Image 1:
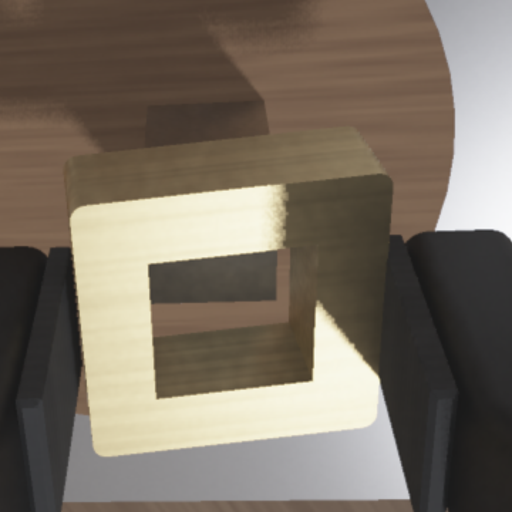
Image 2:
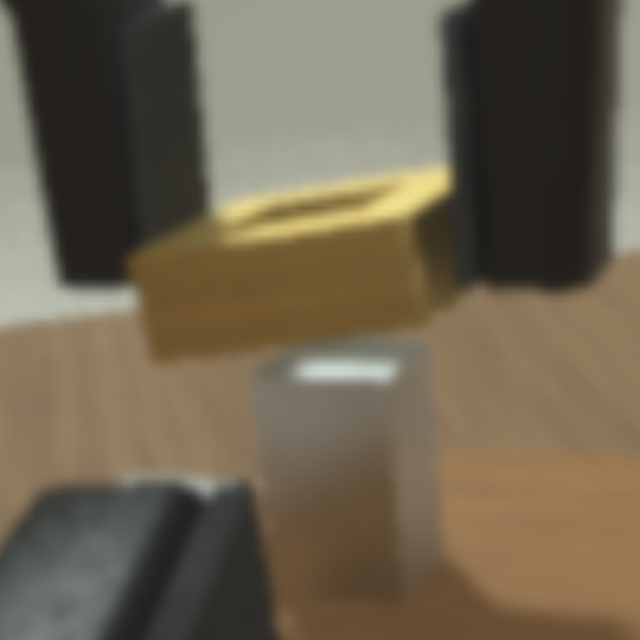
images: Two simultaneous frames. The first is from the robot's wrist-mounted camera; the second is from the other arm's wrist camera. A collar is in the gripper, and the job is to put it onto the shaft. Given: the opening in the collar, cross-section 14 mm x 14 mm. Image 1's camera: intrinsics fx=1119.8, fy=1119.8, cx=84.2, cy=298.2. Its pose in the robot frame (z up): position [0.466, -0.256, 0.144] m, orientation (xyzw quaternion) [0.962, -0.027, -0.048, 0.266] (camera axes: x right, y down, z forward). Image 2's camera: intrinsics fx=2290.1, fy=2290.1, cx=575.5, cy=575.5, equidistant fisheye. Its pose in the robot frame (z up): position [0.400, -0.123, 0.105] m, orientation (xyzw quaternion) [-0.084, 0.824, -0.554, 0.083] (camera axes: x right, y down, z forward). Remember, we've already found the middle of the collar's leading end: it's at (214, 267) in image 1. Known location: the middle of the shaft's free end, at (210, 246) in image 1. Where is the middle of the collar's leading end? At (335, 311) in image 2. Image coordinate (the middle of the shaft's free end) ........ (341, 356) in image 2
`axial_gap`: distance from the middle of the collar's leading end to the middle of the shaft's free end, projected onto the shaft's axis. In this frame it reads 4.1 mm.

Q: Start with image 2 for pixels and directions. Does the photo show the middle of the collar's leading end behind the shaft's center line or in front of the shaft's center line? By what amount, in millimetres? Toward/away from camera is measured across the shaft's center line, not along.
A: behind, 0.1 mm
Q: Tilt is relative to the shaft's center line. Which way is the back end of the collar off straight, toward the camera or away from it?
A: Away from the camera, by 5.0°.
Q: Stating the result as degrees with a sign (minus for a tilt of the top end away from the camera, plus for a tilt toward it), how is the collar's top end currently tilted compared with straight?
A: -5.0°
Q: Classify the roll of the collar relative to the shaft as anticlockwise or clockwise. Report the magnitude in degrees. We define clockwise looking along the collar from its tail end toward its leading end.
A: anticlockwise, 0.3 degrees
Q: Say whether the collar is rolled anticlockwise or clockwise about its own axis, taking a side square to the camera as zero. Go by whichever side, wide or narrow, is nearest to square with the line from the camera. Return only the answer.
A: clockwise
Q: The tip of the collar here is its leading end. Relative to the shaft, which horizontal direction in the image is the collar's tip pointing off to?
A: Right
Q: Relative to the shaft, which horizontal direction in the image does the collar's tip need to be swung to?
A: Left
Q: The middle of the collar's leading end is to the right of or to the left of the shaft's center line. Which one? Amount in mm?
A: left, 0.3 mm
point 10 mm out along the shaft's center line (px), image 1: (212, 300)
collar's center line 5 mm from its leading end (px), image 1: (224, 296)
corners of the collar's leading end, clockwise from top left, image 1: (61, 155), (360, 123), (347, 364), (86, 394)
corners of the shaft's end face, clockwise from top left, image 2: (250, 376), (299, 336), (429, 338), (387, 379)
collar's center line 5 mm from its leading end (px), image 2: (323, 257)
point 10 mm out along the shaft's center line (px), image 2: (333, 247)
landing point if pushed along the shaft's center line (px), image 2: (338, 356)
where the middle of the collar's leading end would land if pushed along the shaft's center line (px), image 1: (213, 246)
